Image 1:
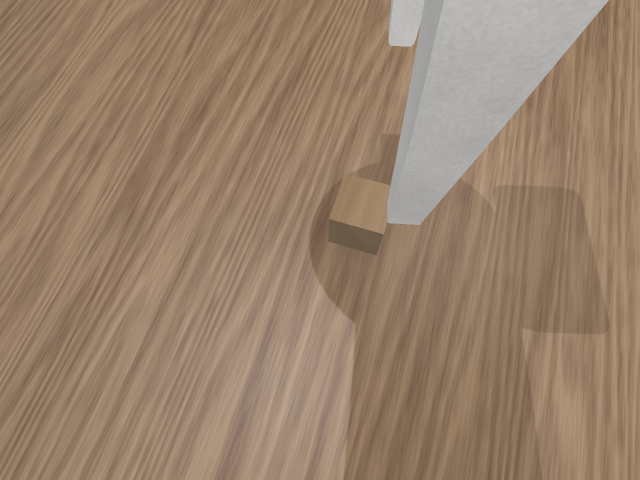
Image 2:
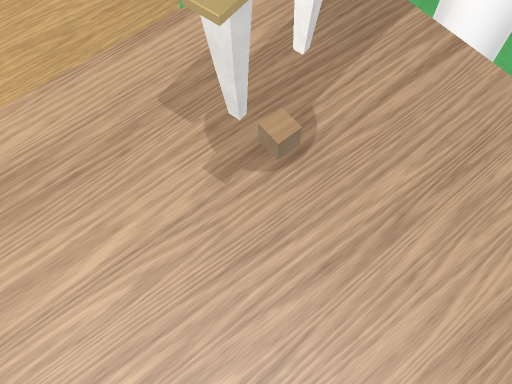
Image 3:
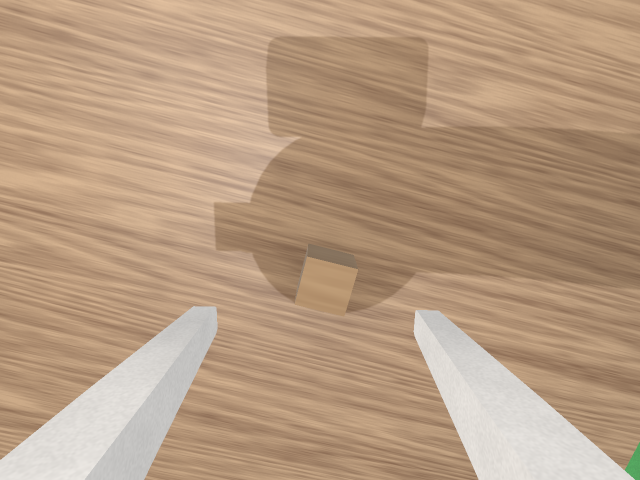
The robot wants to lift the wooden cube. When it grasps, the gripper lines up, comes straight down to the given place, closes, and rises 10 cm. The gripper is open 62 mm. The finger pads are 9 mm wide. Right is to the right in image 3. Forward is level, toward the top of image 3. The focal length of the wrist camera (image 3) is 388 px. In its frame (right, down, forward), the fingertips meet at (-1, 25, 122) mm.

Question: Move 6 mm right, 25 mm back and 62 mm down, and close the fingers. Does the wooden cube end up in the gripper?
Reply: No

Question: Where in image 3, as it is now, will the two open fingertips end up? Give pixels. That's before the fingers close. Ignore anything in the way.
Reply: (264, 310) and (392, 313)
